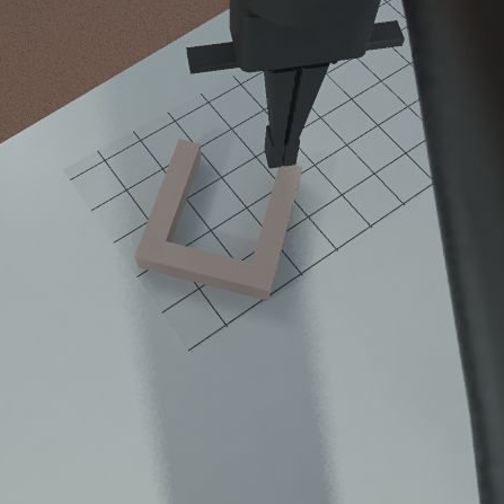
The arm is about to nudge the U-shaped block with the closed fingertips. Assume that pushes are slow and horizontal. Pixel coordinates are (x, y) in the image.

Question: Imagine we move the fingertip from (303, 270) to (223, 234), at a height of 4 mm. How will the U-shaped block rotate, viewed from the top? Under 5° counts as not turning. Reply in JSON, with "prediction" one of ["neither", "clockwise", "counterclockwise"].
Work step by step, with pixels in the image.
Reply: In the image, it goes mostly left.
The center of mass is at (217, 228).
The push's line passes through the center of mass.
Pushing left, through the center of mass, slides it with almost no turn.
Answer: {"prediction": "neither"}
